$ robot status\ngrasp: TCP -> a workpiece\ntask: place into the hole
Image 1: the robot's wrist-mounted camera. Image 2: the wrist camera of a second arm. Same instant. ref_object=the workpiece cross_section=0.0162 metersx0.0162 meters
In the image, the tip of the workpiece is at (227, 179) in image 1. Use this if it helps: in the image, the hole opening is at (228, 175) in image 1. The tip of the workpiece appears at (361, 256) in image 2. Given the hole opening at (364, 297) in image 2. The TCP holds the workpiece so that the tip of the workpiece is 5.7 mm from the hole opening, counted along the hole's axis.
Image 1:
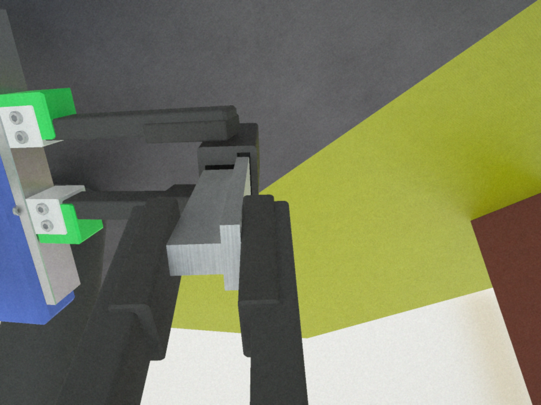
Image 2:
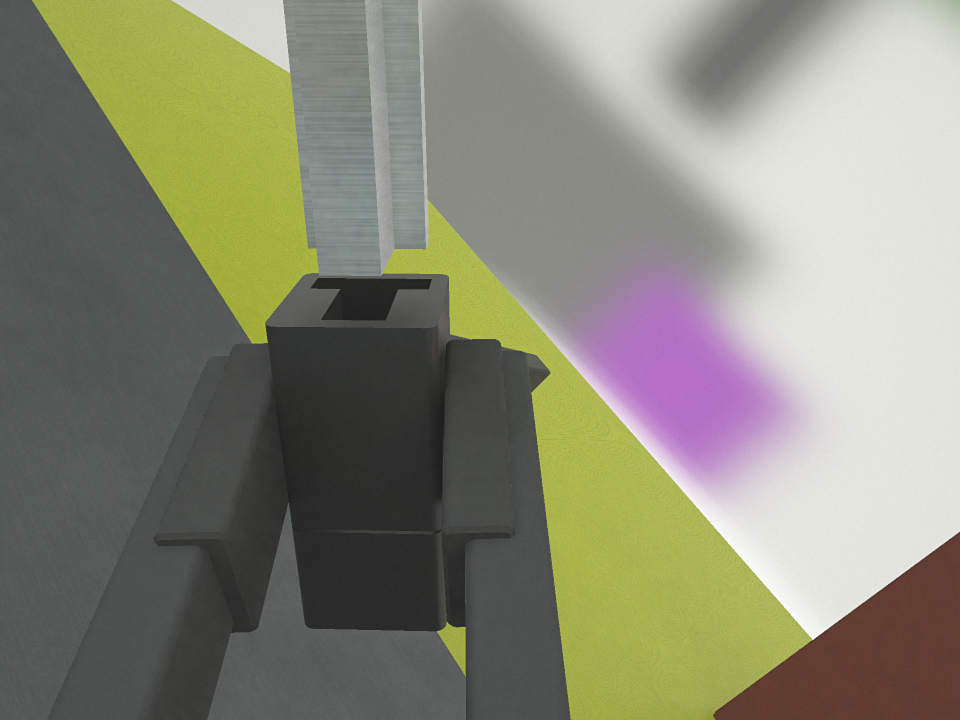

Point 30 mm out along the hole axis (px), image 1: (220, 204)
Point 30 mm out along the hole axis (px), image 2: (347, 57)
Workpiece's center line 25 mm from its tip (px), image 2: (347, 51)
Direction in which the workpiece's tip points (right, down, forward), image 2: [0.00, 0.91, 0.41]
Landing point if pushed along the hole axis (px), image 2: (364, 297)
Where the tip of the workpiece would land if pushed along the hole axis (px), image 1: (228, 175)
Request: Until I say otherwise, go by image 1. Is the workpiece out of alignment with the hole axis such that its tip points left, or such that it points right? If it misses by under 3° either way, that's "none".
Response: none
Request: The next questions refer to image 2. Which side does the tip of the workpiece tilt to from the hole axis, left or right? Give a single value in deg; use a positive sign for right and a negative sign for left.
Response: 0
